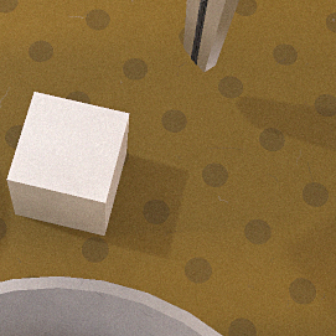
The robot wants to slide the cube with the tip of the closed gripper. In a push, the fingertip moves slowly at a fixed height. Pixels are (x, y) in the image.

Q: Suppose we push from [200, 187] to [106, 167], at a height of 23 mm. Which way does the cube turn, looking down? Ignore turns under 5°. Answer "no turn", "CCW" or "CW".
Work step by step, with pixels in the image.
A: In the image, it goes mostly left.
The center of mass is at [70, 165]. Projected to the push's height, it's at [69, 157].
The push's line passes through the center of mass.
Pushing left, through the center of mass, slides it with almost no turn.
Answer: no turn
